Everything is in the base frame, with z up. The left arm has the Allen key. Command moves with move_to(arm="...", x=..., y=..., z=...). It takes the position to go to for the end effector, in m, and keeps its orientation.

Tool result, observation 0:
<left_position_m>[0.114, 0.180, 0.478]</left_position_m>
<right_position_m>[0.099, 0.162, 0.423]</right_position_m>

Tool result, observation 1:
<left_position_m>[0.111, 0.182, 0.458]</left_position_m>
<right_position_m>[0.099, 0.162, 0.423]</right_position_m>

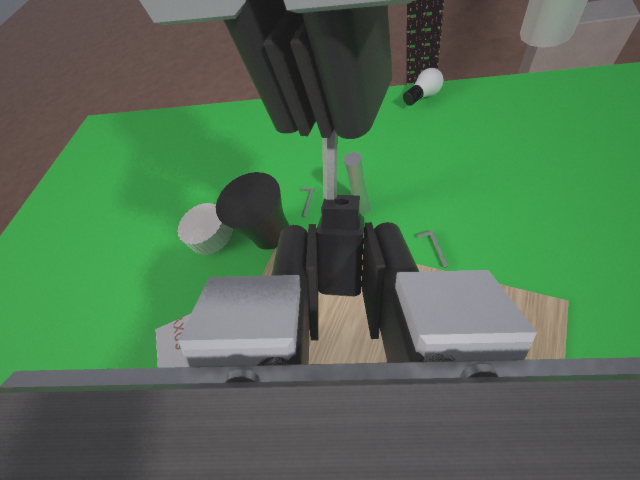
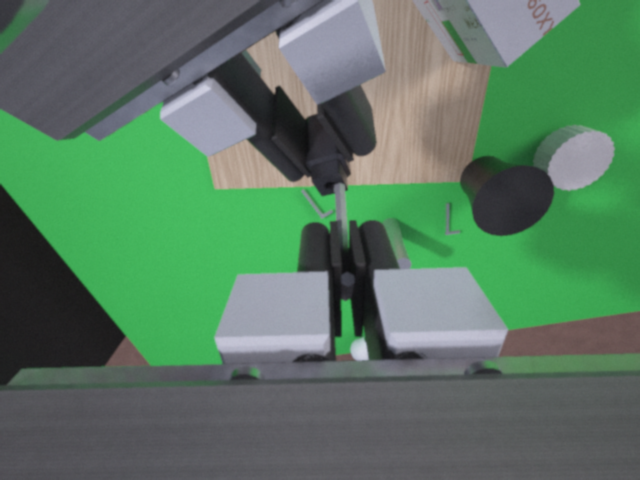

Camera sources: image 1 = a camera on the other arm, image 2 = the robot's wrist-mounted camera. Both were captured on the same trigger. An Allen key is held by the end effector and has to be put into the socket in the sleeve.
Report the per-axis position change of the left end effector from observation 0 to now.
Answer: [-0.003, 0.002, -0.020]
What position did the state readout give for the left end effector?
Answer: [0.111, 0.182, 0.458]
